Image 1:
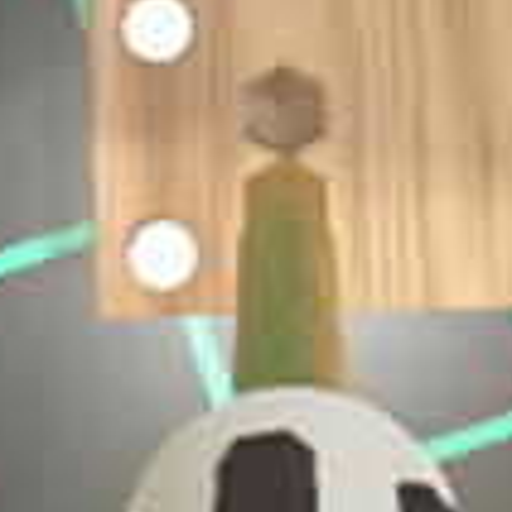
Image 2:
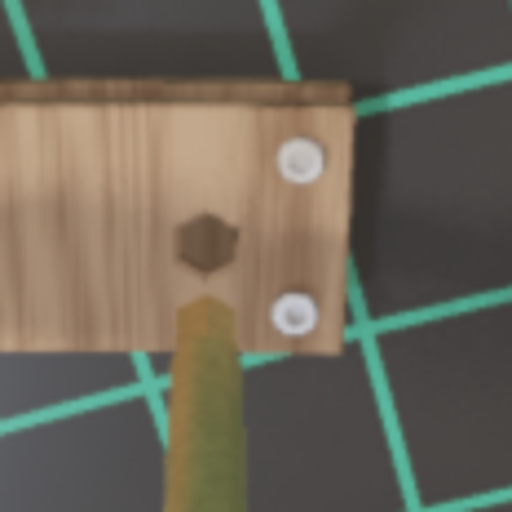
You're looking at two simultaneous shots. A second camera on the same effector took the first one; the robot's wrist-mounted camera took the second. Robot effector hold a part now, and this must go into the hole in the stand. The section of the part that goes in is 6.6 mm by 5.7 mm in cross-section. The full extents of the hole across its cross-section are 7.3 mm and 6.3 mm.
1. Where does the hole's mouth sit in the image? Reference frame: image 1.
(283,113)
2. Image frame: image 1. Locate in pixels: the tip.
(285,200)
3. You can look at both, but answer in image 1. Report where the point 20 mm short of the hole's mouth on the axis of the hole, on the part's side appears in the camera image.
(285,197)
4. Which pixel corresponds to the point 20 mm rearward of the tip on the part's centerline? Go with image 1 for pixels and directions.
(287,306)
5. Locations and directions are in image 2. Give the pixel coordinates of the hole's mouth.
(207,246)
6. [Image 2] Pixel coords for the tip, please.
(206,322)
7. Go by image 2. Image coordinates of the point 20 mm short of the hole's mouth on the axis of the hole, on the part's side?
(206,323)
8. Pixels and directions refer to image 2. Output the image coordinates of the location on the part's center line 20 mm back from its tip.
(205,417)
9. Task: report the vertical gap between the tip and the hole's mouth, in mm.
20
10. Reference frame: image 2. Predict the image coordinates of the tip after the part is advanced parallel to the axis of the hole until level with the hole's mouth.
(207,245)
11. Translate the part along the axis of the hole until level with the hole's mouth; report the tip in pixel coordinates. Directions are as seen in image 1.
(283,114)
